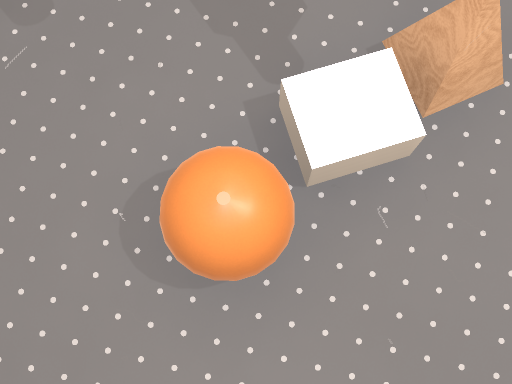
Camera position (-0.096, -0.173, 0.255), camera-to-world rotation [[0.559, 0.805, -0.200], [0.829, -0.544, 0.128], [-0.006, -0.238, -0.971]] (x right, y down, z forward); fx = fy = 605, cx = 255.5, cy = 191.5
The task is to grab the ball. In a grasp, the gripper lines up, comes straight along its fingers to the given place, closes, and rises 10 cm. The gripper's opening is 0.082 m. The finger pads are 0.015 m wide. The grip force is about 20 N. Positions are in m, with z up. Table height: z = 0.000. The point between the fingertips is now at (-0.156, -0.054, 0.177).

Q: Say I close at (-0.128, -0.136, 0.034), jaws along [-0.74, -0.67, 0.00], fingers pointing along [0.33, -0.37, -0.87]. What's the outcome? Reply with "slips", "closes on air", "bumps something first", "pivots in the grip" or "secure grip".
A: bumps something first
